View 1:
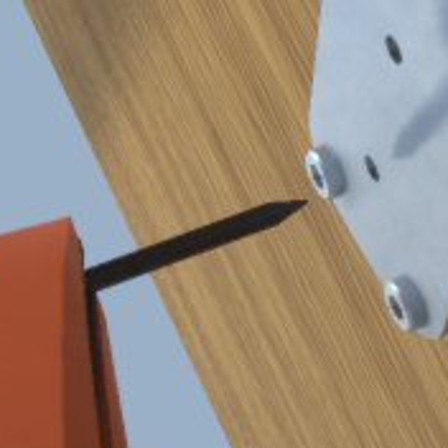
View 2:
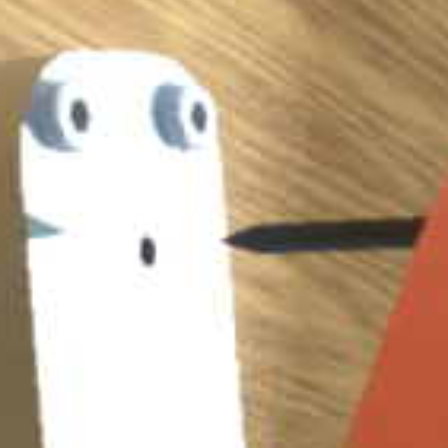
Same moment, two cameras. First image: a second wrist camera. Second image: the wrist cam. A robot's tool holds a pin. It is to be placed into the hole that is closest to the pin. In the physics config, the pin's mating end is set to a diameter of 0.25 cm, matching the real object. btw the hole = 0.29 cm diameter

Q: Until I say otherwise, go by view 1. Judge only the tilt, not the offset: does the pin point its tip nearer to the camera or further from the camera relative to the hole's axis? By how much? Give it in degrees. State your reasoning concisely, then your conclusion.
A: If it were straight, the pin would be seen about 75° from end-on
It's seen about 74° from end-on
Its back end leans 75 - 74 = 1° nearer to the camera, so its tip points further from the camera
Final answer: Further, 1°

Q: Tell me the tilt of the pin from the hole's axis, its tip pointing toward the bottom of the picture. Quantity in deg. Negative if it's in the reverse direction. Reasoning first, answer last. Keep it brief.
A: Tip at [307, 201]
20 mm back along its center line: [118, 270]
If it were straight, that would be at [123, 281]
The difference has a component of 12.1 px toward the top of the picture
At about 10.26 px/mm, that's 12.1 / 10.26 = 1.2 mm
Its back end leans asin(1.2 / 20) = 3° that way, so its tip points toward the bottom of the picture
Final answer: 3
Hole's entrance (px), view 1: [371, 168]
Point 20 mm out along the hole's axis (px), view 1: [188, 248]
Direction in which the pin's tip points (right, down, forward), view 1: [0.93, -0.34, 0.11]
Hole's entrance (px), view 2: [147, 251]
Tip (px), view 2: [219, 240]
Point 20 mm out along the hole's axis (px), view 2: [358, 235]
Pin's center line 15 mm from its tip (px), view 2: [385, 233]
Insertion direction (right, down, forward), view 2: [-0.91, 0.07, 0.41]
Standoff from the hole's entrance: 7.2 mm
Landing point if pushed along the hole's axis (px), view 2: [145, 246]
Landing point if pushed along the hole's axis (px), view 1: [372, 172]

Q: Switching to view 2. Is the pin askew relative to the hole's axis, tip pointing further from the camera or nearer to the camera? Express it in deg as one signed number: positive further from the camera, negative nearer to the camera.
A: -3

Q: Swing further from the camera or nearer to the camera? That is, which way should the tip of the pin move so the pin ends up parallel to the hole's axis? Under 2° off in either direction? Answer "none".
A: Further
